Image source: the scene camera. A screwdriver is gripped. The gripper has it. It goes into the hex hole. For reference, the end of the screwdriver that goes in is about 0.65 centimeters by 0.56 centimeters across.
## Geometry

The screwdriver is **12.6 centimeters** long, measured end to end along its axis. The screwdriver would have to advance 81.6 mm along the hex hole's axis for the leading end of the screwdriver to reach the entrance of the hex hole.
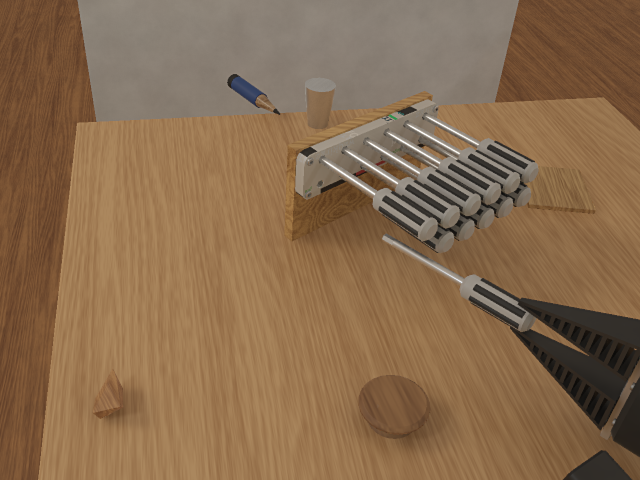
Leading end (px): (384, 236)
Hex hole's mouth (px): (320, 184)
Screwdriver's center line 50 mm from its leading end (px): (438, 268)
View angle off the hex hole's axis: 53°
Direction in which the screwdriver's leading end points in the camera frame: [-0.74, -0.46, 0.49]
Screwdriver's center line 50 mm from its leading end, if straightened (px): (433, 271)
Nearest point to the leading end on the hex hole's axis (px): (391, 233)
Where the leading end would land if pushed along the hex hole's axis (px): (313, 187)
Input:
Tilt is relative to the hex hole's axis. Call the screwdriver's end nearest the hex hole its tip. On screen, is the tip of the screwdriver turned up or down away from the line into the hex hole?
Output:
down
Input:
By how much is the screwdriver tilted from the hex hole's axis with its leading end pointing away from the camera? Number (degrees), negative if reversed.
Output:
-5
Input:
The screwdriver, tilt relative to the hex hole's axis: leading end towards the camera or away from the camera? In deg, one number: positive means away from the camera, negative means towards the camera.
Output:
-5
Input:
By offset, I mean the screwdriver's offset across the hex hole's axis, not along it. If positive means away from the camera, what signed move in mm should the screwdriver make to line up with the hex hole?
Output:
+5 mm
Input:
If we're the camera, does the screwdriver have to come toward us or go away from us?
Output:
away from us
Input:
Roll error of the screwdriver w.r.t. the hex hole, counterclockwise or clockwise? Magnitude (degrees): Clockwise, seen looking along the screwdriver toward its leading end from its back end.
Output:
Hard to tell from this view: probably between 34° clockwise and 16° counterclockwise. A closer look or another angle would help.
